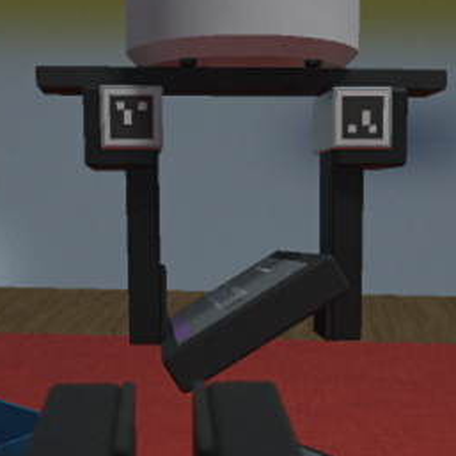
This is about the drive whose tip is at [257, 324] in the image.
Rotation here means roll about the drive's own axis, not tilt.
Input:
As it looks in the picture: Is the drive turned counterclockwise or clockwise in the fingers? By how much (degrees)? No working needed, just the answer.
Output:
Counterclockwise, 31 degrees
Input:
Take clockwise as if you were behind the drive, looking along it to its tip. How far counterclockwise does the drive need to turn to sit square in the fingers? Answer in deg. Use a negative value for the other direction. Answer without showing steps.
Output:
+31
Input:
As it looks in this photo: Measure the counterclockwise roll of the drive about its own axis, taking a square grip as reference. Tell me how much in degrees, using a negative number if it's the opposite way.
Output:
+31
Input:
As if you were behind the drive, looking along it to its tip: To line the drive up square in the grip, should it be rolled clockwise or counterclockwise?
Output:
Counterclockwise
